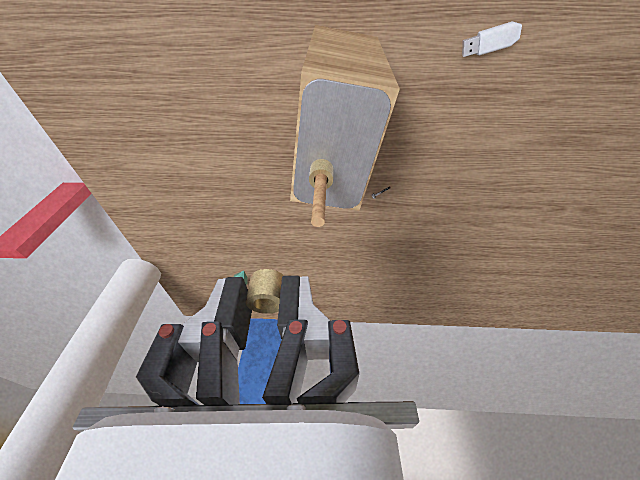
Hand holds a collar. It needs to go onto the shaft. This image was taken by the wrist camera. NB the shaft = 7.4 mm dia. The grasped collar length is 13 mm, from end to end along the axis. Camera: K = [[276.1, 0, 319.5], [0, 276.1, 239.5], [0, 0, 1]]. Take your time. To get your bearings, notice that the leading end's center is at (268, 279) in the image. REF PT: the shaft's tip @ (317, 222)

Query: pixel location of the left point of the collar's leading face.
(250, 277)
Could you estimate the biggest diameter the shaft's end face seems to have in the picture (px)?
13
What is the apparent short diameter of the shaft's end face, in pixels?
10
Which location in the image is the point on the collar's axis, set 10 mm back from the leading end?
(265, 298)
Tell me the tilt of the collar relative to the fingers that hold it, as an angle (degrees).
0.0
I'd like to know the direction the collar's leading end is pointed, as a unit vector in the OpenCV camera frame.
[-0.01, -0.73, 0.68]
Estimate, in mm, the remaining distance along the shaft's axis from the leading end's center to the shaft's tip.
40 mm
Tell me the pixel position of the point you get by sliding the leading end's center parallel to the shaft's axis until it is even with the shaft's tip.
(281, 218)
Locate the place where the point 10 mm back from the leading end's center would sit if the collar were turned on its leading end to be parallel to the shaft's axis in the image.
(264, 298)
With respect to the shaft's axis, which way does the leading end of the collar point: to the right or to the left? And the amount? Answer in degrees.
3.1 deg left
